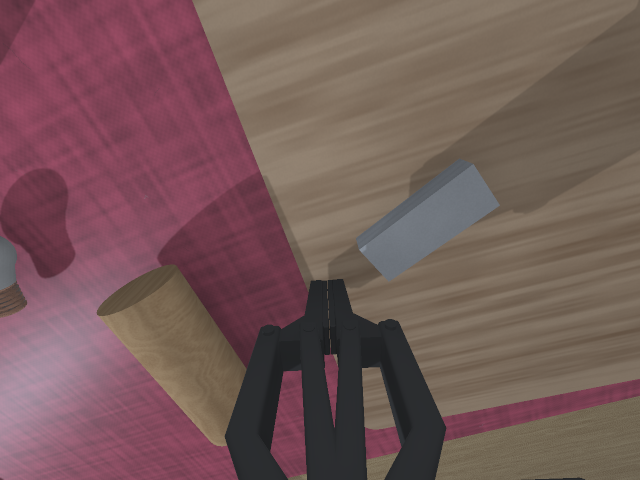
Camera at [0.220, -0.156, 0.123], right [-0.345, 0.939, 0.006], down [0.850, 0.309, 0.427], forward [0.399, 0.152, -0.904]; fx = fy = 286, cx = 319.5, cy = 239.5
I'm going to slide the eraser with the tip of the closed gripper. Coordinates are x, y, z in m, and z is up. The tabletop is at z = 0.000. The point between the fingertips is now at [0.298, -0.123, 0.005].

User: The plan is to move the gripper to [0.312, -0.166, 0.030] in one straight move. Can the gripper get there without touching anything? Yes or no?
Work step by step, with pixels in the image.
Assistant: Path of the gripper's tip: [327, 292] to [219, 326]
Height above the table: 0.005 m to 0.030 m
Nothing is in the way.
Answer: Yes
